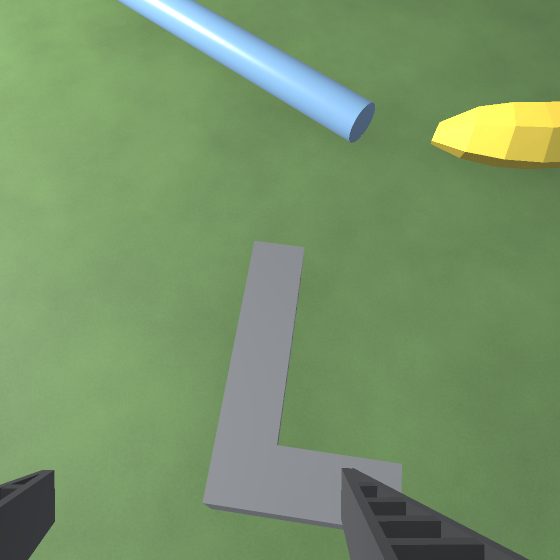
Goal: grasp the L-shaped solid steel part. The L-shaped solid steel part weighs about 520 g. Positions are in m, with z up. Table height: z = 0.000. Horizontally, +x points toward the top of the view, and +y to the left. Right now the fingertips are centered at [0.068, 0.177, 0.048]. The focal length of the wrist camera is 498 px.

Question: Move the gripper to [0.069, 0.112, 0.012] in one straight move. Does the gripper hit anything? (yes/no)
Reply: yes

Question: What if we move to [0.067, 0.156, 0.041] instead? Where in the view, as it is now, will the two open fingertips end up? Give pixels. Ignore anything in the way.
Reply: [141, 501] and [414, 499]

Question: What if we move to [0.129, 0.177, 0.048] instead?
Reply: [96, 288] and [330, 288]

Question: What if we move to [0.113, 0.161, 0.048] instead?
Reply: [140, 333] and [385, 333]
